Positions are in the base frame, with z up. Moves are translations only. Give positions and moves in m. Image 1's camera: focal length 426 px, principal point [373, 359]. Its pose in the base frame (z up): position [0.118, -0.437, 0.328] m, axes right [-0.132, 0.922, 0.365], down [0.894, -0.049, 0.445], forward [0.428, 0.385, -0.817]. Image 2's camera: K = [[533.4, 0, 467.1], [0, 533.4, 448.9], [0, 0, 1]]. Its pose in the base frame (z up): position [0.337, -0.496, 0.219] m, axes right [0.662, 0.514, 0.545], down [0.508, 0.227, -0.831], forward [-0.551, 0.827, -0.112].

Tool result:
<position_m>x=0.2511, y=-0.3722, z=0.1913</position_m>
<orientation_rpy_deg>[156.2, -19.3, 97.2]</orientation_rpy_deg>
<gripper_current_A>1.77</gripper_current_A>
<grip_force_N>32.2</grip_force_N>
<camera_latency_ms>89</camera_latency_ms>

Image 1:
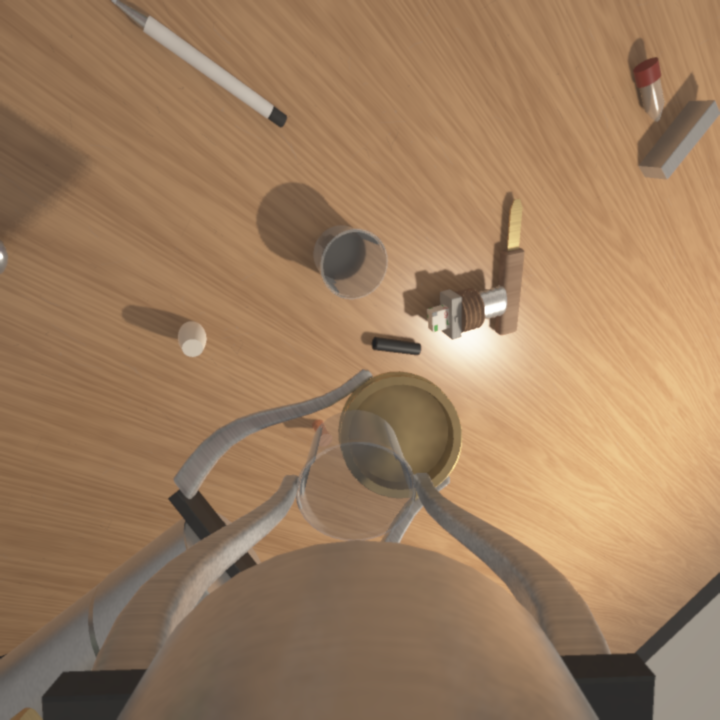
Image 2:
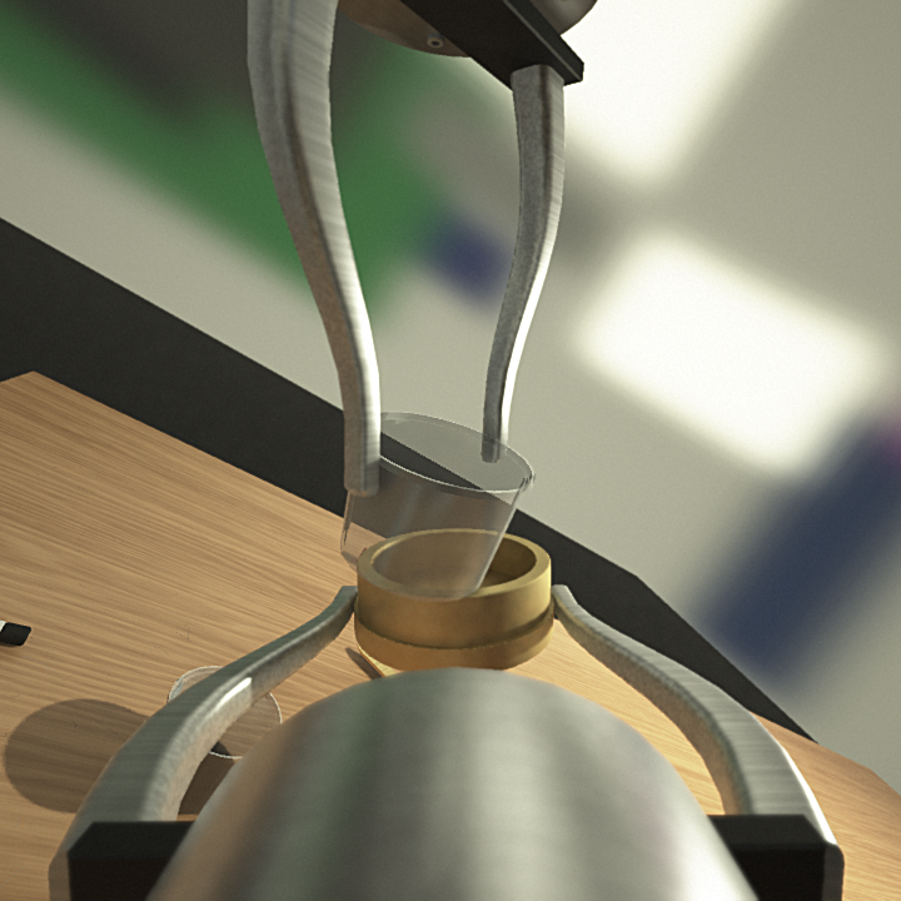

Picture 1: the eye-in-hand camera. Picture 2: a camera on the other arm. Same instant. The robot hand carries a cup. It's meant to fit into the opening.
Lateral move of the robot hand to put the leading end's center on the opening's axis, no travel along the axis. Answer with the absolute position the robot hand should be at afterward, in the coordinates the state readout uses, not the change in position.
x=0.2449, y=-0.3486, z=0.1980
